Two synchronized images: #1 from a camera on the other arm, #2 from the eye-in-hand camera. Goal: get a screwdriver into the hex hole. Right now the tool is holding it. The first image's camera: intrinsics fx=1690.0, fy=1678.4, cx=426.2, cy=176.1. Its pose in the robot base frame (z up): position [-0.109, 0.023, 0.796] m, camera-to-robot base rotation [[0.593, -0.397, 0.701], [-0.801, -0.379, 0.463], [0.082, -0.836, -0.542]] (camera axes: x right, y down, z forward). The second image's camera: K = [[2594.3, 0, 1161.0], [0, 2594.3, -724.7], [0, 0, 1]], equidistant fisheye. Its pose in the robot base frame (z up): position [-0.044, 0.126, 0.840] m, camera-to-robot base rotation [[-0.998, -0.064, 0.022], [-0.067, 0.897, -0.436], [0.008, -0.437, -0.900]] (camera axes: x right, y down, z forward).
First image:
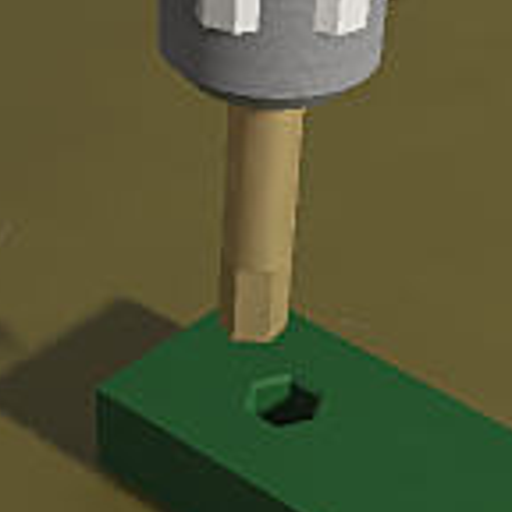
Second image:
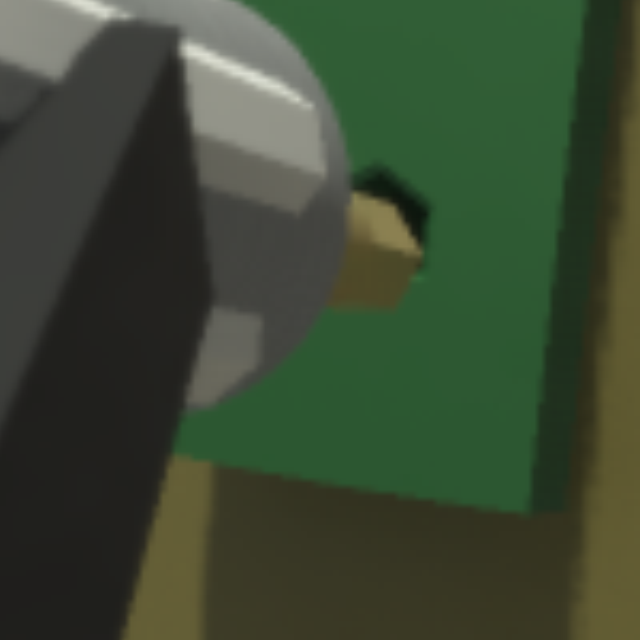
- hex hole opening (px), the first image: (284, 399)
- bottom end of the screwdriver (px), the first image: (251, 327)
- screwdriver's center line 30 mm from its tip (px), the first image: (267, 91)
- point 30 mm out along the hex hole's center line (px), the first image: (294, 185)
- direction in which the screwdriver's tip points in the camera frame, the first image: [-0.10, 0.85, 0.51]
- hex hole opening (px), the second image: (371, 232)
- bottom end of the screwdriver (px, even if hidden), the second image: (368, 258)
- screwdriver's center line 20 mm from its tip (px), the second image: (253, 227)
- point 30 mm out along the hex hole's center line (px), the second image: (224, 182)
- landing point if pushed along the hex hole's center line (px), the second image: (416, 272)
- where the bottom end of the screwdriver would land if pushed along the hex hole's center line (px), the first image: (249, 406)

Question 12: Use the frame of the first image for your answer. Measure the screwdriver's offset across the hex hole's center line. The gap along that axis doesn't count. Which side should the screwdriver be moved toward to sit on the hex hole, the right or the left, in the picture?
right

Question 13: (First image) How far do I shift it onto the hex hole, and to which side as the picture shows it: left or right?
4.0 mm to the right

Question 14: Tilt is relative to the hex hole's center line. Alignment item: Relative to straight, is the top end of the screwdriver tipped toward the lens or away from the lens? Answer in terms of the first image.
The top end is tipped 2° away from the lens.

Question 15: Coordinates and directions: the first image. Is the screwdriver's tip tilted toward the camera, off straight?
Yes.

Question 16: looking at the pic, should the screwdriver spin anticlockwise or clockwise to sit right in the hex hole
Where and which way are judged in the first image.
anticlockwise

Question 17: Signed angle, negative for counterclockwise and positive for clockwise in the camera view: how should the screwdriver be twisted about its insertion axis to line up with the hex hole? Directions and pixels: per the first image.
-21°

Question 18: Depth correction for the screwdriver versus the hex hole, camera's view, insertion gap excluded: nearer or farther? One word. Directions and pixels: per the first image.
farther

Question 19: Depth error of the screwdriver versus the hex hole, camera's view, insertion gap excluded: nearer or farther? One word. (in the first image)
nearer

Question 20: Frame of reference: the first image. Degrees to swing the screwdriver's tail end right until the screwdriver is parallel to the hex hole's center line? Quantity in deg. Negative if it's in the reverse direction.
-1

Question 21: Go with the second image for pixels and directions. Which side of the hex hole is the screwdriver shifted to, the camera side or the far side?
The camera side, 3.8 mm.

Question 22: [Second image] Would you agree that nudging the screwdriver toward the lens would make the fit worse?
Yes
